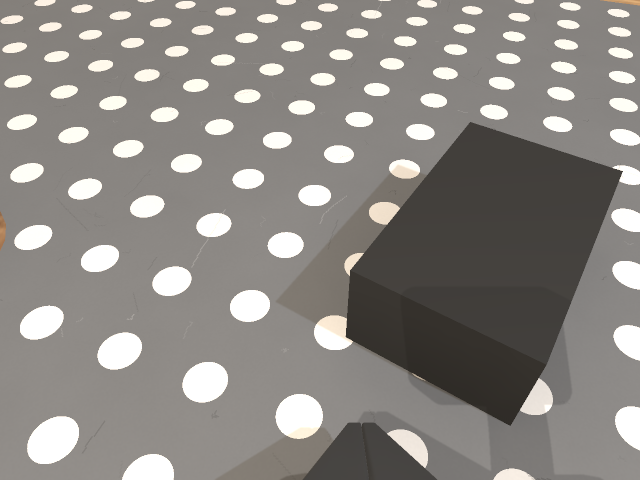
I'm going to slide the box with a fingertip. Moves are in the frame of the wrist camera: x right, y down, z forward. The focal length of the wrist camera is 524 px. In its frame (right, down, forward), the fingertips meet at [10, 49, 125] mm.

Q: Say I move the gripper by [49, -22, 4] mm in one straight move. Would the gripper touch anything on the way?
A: Yes.
